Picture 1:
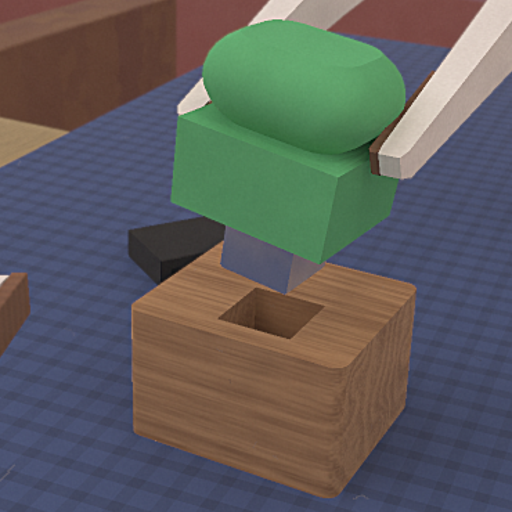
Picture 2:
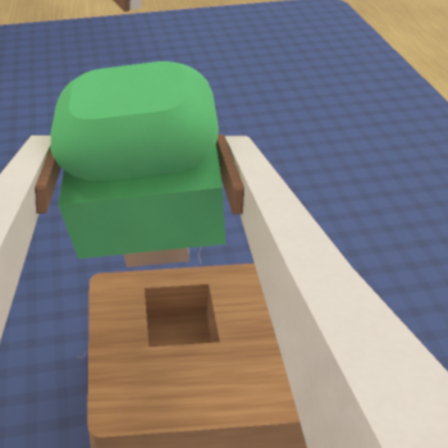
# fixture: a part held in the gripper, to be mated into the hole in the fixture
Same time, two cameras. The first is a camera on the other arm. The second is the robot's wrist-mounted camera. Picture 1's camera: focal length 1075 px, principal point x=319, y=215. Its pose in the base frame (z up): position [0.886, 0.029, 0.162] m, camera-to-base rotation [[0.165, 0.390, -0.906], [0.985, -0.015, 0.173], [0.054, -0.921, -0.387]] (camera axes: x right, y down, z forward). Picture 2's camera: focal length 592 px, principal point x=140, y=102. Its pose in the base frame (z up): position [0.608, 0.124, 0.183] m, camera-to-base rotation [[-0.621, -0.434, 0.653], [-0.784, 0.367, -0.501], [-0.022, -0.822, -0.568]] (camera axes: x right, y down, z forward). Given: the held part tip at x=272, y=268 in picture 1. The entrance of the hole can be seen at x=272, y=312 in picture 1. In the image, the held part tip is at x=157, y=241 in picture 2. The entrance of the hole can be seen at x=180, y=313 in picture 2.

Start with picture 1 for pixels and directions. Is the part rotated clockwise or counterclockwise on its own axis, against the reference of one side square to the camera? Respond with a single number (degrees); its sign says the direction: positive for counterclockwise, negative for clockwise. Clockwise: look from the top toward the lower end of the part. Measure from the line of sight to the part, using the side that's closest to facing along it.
-27
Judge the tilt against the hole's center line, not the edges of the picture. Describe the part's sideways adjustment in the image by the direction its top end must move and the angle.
Left, 7°
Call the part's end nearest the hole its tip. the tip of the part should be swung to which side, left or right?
right
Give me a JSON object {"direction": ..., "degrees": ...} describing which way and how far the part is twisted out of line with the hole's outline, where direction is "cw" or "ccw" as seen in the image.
{"direction": "cw", "degrees": 4}
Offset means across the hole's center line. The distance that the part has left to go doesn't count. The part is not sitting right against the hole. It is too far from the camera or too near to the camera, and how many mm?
Too near to the camera, by 11.6 mm.
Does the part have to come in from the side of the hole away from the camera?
No
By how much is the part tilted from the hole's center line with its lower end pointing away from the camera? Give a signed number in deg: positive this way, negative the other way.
3
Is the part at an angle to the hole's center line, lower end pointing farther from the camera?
yes
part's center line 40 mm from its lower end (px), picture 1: x=304, y=83
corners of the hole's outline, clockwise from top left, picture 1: x=216, y=318, x=255, y=287, x=325, y=305, x=289, y=339
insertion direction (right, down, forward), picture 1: [-0.05, 0.92, 0.39]
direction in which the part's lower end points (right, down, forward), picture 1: [-0.17, 0.89, 0.43]
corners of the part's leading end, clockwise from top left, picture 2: x=129, y=222, x=184, y=217, x=188, y=261, x=128, y=267
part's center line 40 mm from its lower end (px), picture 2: x=133, y=119
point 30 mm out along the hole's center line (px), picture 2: x=182, y=233
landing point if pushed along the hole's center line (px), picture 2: x=157, y=282
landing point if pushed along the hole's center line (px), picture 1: x=269, y=338
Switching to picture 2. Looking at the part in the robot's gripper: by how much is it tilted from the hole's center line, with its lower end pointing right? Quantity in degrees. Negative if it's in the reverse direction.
7
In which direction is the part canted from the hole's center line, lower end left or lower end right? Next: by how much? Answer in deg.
right, 7 degrees
